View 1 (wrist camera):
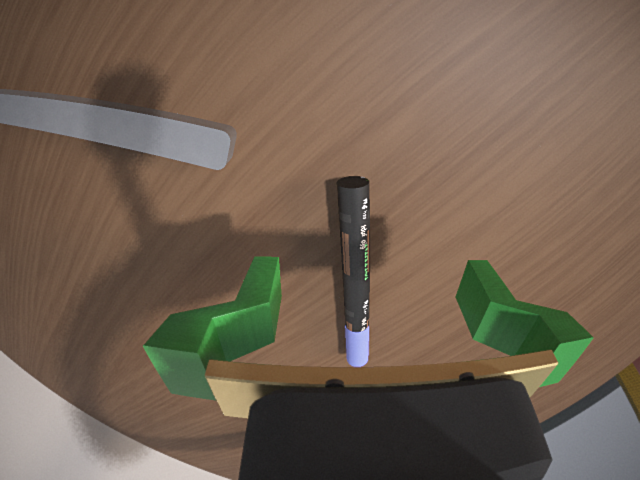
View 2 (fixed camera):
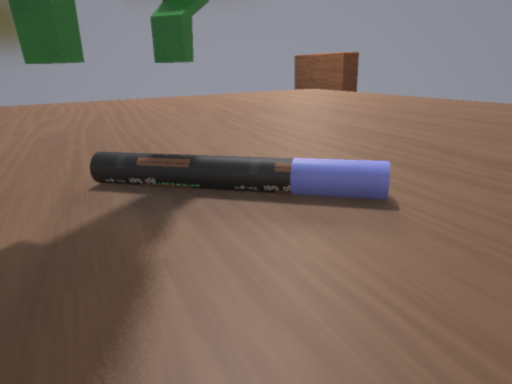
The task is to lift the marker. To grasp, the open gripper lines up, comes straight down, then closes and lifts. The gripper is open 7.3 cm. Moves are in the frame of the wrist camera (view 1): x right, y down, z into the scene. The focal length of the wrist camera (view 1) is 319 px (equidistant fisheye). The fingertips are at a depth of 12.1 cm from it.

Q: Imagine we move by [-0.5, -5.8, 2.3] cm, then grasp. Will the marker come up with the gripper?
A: No.

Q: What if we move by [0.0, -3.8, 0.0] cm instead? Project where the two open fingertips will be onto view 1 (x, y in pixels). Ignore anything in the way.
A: [279, 179] and [459, 186]

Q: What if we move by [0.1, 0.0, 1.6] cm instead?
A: [286, 273] and [448, 275]

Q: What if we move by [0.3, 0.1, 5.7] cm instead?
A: [297, 267] and [424, 268]
